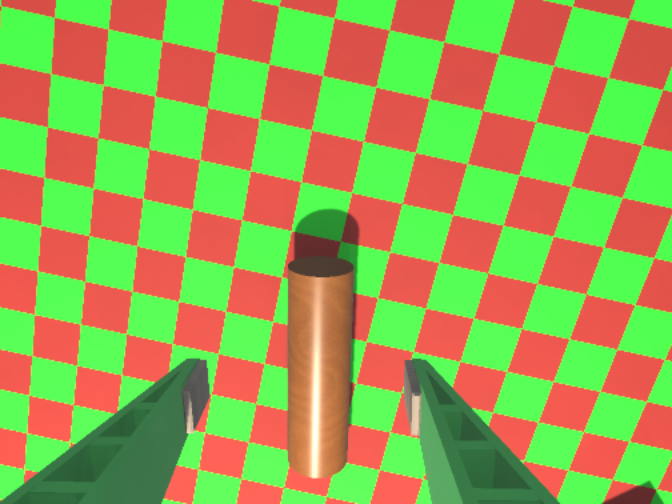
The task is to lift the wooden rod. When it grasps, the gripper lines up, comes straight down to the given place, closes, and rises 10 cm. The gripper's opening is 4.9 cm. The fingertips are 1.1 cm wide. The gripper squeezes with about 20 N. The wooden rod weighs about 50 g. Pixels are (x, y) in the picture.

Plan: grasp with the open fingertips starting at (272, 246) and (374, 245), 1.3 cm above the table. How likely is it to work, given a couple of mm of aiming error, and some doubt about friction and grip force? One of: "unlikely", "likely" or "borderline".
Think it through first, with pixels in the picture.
Way in: clear.
Between the pads: nothing. They close 0.3 cm to the side of it.
Answer: unlikely
